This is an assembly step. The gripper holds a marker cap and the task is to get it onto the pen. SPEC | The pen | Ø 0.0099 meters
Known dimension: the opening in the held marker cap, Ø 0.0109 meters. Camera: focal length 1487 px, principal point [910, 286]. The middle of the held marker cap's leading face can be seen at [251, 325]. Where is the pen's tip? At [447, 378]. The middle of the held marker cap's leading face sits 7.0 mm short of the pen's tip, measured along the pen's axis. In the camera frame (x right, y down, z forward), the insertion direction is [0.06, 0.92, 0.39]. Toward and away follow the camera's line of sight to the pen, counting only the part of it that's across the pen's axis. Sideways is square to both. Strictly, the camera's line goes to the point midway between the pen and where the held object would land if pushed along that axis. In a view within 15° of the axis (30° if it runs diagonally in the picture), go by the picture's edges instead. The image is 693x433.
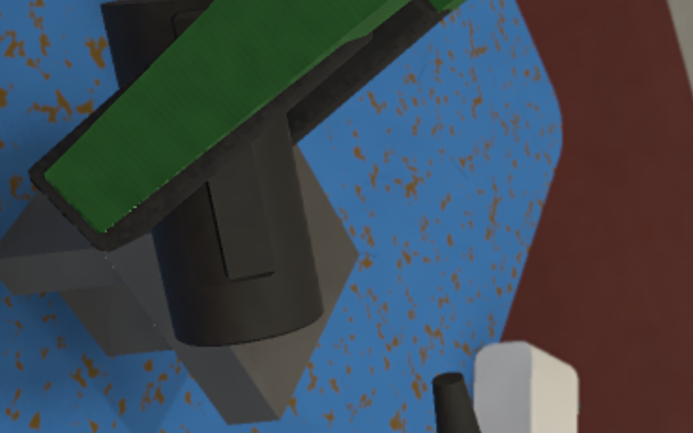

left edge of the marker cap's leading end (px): [175, 338]
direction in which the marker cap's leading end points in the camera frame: [0.08, 0.96, 0.27]
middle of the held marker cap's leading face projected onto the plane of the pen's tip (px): [268, 390]

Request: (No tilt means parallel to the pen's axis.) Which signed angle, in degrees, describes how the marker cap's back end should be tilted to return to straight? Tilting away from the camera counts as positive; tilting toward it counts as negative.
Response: -7°

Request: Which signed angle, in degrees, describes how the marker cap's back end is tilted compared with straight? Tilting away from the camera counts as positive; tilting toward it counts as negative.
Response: +7°

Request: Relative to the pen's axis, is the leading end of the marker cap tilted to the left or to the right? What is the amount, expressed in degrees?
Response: 2 degrees left

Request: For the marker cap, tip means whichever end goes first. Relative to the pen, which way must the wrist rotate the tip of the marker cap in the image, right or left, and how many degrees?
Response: Right, 2 degrees

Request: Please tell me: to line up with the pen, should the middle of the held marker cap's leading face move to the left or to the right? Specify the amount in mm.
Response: 16.2 mm right

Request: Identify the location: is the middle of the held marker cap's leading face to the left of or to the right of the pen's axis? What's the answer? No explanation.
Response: left
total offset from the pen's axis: 17.5 mm
